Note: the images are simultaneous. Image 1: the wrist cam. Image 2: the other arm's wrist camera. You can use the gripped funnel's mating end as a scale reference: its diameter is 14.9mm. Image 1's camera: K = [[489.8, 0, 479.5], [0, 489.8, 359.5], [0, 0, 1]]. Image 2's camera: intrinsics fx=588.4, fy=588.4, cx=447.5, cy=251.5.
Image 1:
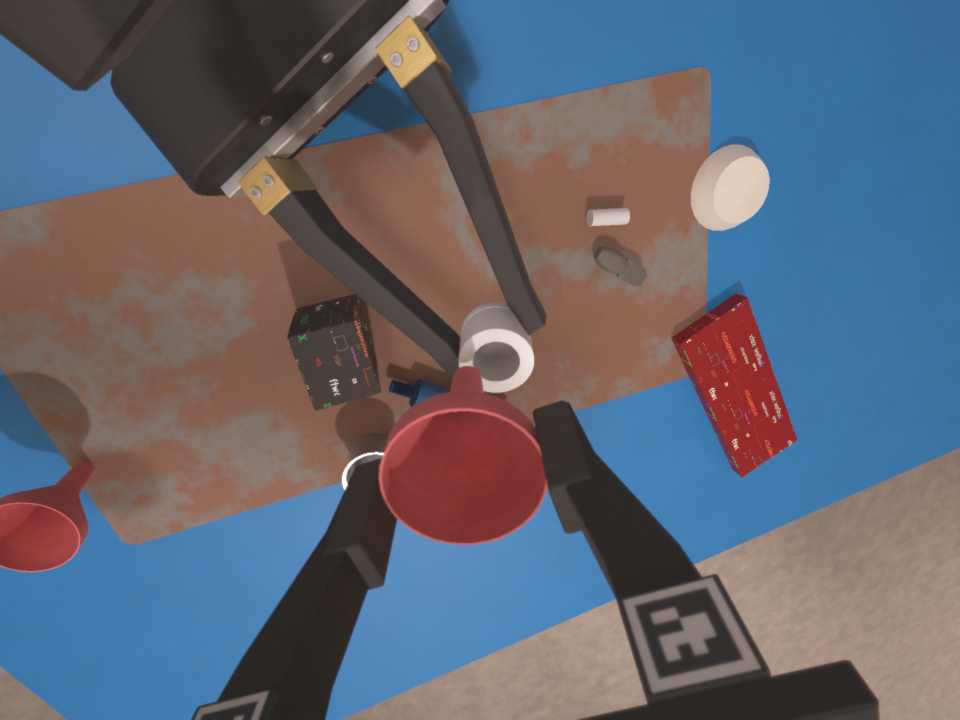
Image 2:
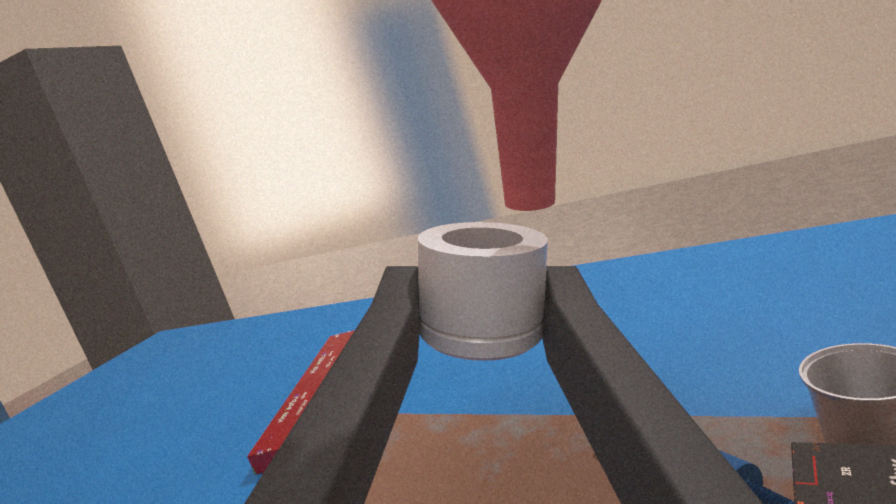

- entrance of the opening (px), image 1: (496, 362)
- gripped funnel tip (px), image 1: (467, 378)
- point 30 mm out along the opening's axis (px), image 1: (497, 404)
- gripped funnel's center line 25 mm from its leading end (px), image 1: (466, 409)
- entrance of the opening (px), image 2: (482, 237)
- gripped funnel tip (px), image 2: (529, 202)
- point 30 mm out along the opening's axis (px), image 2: (484, 116)
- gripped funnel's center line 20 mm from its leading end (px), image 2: (525, 118)
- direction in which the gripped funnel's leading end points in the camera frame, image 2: [0.10, 0.92, 0.37]
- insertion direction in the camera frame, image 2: [0.00, 0.96, 0.29]
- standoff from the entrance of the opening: 10.1 mm
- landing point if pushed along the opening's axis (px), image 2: (528, 243)
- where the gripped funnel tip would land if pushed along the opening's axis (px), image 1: (468, 365)
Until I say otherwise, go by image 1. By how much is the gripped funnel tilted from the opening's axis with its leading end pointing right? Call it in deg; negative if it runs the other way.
-1
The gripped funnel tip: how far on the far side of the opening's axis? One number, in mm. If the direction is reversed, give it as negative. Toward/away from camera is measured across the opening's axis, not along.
2.0
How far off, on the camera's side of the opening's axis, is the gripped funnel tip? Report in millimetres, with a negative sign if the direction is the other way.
-2.0
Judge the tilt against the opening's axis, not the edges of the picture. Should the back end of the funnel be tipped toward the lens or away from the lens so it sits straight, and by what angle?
Away from the lens, 8°
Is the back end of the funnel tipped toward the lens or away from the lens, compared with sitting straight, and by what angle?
Toward the lens, 8°
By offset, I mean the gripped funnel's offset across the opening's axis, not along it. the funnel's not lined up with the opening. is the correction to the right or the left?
to the right
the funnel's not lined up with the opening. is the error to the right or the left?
to the left
